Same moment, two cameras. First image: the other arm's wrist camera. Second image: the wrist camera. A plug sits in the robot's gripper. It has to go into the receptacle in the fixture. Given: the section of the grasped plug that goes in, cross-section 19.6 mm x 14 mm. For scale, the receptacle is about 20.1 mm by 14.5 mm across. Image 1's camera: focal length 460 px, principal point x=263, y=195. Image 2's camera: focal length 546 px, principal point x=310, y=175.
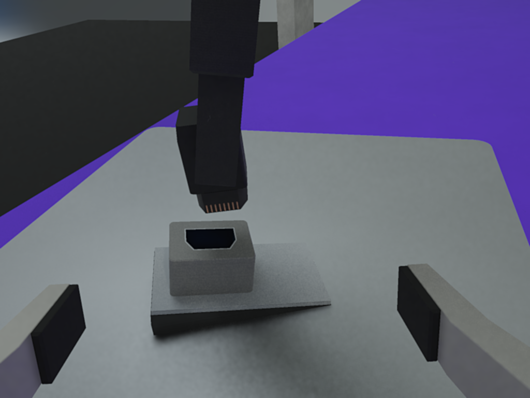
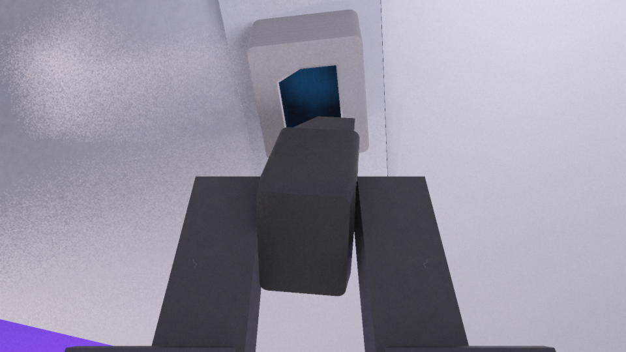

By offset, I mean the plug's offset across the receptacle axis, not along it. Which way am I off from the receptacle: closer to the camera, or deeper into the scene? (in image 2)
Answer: Deeper into the scene.
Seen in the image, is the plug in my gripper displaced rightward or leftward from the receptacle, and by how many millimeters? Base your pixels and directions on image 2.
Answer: Rightward, 2.8 mm
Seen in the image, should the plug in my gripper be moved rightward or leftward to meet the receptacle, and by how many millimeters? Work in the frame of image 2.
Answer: Leftward, 2.8 mm
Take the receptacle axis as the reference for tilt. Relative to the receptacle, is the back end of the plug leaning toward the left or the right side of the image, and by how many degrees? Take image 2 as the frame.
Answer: Toward the left side, 6 degrees
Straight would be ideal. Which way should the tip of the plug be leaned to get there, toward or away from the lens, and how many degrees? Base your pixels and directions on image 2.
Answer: Toward the lens, 11°
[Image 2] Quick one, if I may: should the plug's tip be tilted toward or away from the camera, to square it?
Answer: Toward
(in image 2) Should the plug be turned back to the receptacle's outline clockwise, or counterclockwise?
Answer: counterclockwise
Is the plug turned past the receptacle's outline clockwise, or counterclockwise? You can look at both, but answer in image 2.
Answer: clockwise
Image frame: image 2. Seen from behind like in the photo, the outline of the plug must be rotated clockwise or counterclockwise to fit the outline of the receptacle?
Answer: counterclockwise
